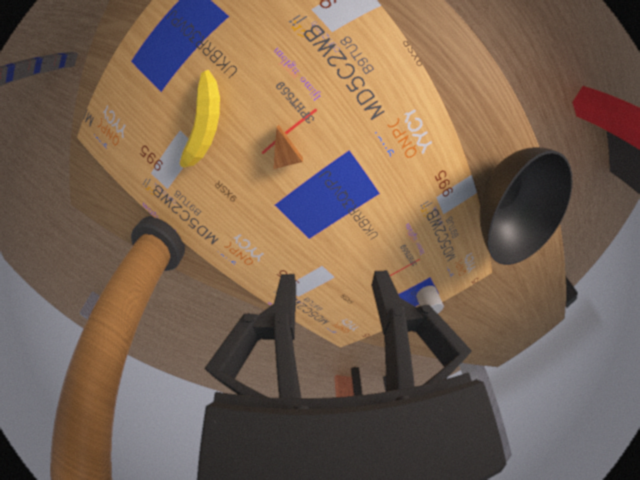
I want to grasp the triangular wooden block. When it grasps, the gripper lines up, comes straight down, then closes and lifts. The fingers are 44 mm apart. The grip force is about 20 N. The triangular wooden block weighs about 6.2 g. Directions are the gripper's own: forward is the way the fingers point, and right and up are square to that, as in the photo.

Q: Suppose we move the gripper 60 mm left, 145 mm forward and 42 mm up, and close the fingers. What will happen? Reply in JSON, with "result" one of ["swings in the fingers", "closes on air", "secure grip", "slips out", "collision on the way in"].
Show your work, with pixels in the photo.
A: Open fingertips: [243, 146] and [285, 143]
Their height above the table: 5 mm
Way in: a finger hits the triangular wooden block at [285, 139].
Answer: {"result": "collision on the way in"}
